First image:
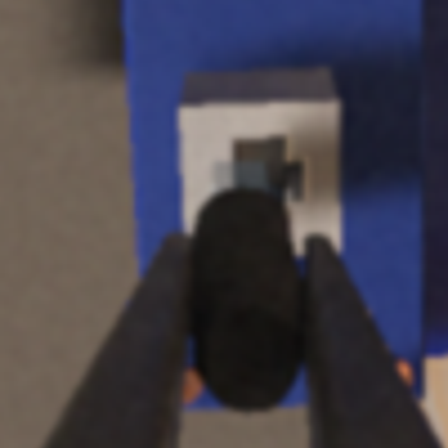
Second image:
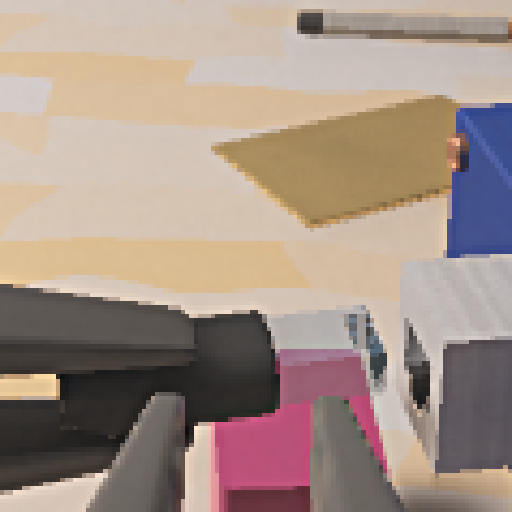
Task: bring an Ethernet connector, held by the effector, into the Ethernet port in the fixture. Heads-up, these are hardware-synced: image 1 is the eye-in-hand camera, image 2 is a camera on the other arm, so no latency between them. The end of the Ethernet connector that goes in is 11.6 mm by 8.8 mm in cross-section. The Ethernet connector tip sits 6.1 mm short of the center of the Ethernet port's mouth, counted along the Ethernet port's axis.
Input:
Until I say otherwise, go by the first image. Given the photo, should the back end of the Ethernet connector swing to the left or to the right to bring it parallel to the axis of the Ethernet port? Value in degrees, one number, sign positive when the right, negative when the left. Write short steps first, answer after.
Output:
Leading end at (238, 202)
30 mm back along its center line: (246, 300)
If it were straight, that would be at (237, 305)
The difference has a component of 8.9 px to the right
At about 9.38 px/mm, that's 8.9 / 9.38 = 0.9 mm
Its back end leans asin(0.9 / 30) = 2° that way, so its leading end points to the left
Answer: -2
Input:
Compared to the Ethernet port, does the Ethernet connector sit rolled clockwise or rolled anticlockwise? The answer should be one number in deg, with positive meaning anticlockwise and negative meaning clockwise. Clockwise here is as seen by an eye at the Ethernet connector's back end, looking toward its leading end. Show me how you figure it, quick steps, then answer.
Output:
Across its leading end, its midline runs from (204, 202) to (271, 202)
Matched to the Ethernet port, that would run from (204, 204) to (271, 201)
So it's rolled about 3° clockwise
Answer: -3
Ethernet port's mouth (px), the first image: (261, 181)
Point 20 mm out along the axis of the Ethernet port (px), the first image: (263, 239)
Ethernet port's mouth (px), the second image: (417, 365)
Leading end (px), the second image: (375, 348)
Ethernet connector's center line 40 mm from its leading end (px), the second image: (85, 384)
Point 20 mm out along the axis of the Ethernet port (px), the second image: (276, 378)
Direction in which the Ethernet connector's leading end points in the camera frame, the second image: [0.98, -0.10, 0.18]
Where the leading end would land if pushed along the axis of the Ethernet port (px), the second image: (418, 344)
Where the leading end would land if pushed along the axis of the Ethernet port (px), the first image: (238, 186)
